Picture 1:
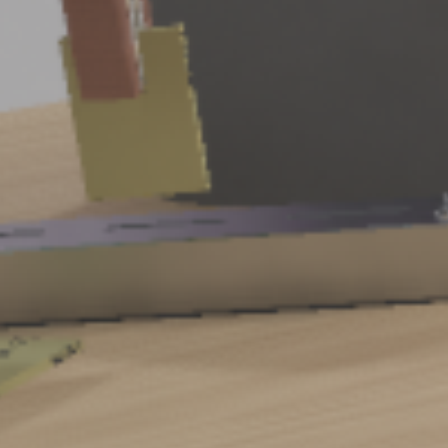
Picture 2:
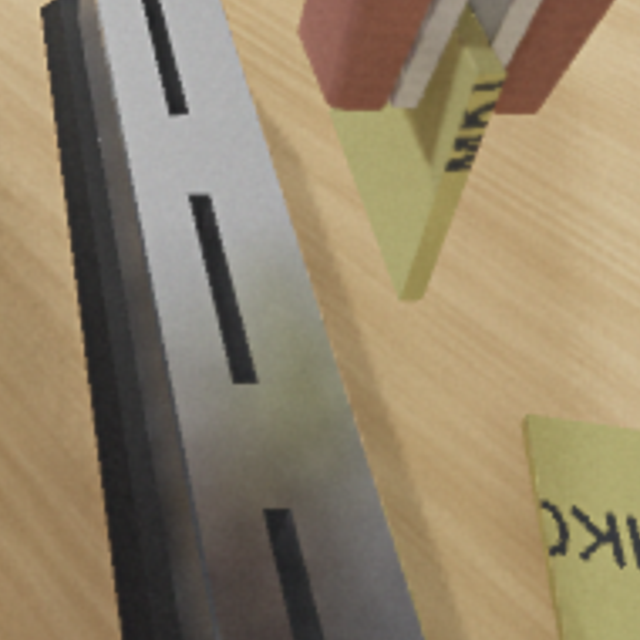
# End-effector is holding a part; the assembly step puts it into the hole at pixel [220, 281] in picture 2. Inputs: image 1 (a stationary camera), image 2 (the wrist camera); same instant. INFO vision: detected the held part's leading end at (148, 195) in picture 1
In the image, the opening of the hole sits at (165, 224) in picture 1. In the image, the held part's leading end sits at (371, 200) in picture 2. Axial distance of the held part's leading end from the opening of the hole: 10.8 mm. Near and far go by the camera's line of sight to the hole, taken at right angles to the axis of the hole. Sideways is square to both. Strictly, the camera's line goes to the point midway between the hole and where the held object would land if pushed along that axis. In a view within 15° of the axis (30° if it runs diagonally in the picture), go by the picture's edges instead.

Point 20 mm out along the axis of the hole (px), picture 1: (148, 127)
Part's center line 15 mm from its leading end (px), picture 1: (135, 119)
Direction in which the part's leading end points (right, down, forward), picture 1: [0.13, 0.95, 0.29]
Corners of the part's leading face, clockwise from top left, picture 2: (328, 114), (348, 112), (421, 301), (398, 302)
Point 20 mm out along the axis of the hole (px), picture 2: (251, 161)
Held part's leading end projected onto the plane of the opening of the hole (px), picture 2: (347, 262)
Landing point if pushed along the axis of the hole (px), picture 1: (157, 247)

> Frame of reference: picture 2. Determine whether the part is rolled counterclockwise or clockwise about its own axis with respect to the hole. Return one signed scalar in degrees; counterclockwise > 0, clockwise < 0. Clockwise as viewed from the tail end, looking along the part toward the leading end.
0

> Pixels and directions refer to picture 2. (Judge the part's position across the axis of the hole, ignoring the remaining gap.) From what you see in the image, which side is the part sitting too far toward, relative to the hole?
The right

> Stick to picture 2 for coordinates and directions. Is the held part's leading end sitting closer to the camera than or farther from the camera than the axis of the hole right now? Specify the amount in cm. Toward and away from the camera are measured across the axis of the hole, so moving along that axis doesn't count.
Farther, 0.86 cm
